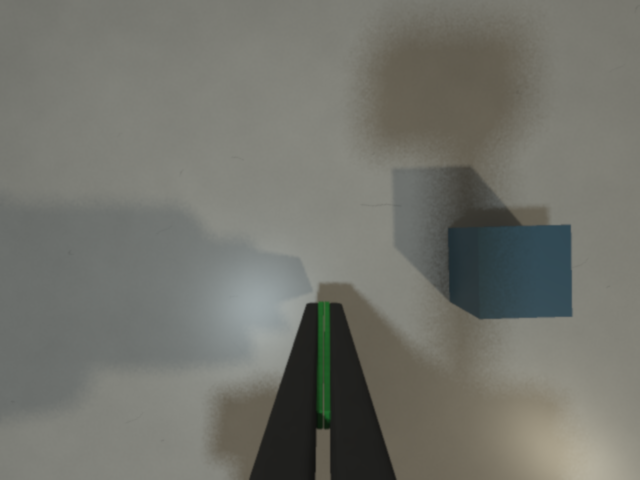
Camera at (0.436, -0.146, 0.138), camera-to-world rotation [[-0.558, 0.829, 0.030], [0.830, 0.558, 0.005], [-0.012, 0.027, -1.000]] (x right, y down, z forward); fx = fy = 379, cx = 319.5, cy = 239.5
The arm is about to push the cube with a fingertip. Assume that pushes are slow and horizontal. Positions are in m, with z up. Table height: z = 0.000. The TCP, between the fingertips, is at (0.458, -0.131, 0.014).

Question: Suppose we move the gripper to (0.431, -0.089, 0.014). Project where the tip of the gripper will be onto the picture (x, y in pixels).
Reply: (476, 312)

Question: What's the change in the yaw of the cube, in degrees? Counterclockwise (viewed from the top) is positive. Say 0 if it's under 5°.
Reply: 22

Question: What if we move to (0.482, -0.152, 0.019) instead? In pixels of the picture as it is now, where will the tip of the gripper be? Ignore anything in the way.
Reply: (227, 339)

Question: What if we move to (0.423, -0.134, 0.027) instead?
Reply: (382, 216)
